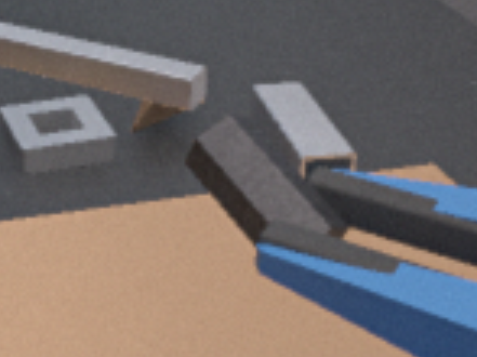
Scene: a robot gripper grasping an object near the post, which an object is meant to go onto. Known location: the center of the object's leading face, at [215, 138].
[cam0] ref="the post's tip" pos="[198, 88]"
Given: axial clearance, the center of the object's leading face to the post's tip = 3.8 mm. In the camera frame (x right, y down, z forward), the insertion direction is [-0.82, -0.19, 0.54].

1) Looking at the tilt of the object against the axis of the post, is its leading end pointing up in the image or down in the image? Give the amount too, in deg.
32 deg up
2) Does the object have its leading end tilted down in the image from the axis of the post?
no
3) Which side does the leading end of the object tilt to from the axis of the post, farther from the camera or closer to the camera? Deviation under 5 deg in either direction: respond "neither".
farther
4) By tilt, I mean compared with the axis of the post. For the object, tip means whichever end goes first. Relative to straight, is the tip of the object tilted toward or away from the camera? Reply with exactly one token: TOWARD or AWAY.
AWAY
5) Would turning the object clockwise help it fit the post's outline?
No.
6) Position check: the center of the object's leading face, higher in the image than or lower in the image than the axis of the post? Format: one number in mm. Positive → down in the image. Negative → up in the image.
+8
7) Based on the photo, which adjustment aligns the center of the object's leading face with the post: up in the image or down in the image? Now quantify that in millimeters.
8 mm up
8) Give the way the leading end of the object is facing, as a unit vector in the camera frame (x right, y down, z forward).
[-0.51, -0.67, 0.55]
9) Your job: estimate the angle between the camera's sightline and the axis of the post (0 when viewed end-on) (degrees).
69
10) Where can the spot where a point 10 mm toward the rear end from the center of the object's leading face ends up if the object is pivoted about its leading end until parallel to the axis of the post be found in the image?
[269, 152]
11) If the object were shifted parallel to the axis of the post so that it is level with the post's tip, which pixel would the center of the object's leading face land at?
[196, 133]
